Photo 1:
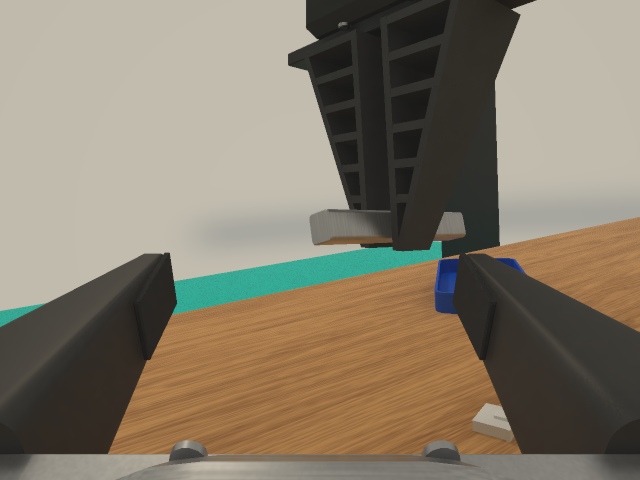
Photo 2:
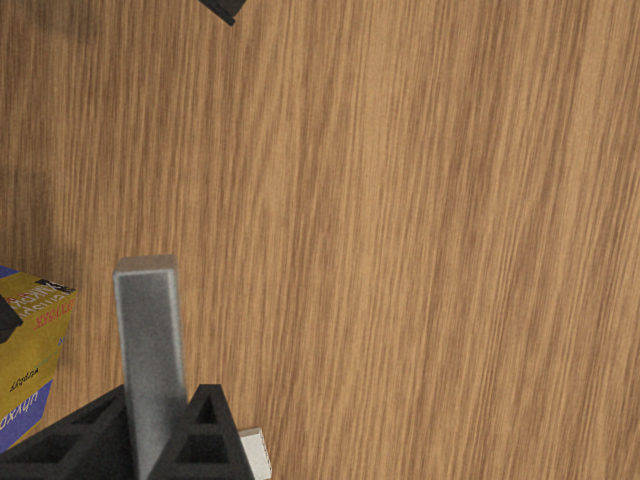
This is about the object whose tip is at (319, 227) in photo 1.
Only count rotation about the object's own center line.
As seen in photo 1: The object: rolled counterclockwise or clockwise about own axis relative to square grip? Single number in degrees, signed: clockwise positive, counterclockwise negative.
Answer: -14
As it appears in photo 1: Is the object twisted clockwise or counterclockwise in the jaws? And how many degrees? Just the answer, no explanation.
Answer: 14 deg counterclockwise
